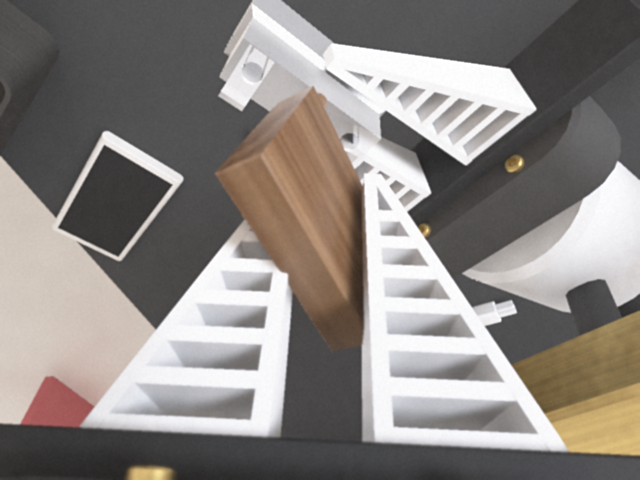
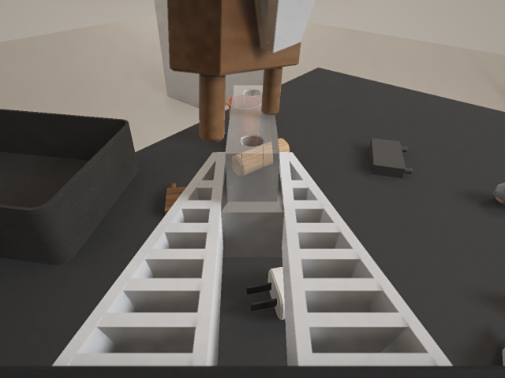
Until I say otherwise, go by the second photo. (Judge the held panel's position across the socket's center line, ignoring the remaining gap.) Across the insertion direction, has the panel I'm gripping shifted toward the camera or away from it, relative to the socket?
It has shifted toward the camera.
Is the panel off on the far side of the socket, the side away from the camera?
No
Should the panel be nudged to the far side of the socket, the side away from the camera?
Yes
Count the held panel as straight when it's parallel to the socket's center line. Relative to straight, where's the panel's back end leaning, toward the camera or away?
It's leaning away from the camera.
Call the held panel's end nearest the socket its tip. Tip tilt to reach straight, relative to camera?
13° away from the camera.
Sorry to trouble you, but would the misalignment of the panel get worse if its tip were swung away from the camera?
No
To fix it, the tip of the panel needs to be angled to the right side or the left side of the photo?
It needs to be angled to the right side.
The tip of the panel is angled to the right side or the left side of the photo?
It is angled to the left side.
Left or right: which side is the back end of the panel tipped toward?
Right
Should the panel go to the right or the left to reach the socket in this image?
The right
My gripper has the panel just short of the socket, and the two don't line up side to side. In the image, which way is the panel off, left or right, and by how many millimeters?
Left, 1.5 mm
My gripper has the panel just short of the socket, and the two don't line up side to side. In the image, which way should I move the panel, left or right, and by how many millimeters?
Right, 1.5 mm
